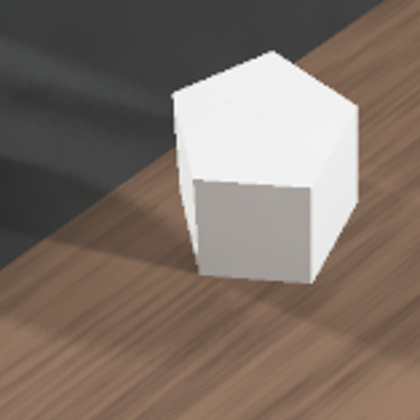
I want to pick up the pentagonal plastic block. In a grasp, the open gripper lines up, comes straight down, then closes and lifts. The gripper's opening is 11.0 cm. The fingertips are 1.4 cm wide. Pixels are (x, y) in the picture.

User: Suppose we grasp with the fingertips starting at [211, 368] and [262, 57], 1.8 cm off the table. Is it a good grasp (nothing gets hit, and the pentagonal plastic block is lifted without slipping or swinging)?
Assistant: Yes
